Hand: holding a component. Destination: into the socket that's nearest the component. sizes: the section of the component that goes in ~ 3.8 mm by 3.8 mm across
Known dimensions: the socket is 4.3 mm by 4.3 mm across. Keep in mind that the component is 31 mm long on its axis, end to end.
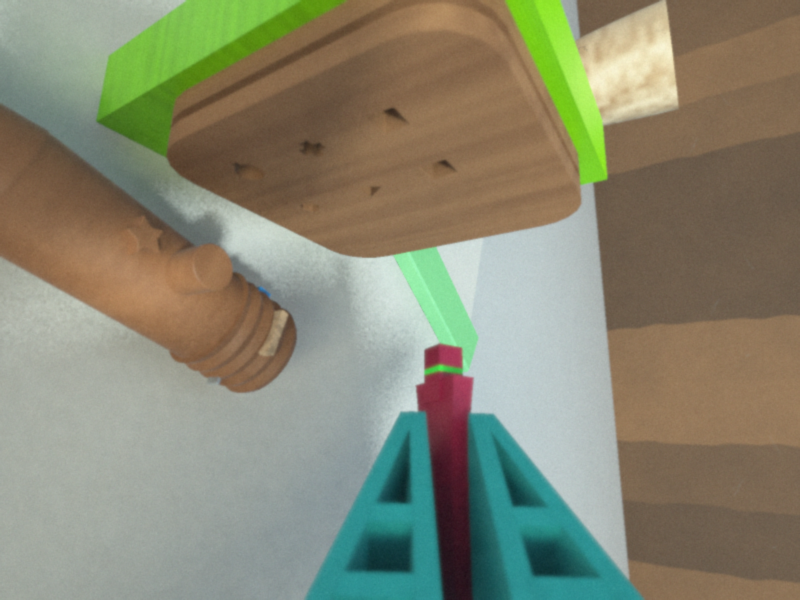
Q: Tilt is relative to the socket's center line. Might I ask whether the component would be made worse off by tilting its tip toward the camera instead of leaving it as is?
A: No
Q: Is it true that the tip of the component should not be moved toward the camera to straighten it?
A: No
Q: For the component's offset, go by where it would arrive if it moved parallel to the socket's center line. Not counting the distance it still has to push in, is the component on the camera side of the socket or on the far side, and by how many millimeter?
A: On the far side, 1.1 mm.
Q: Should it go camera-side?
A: Yes.
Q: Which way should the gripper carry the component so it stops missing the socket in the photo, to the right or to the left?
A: It should carry it to the left.
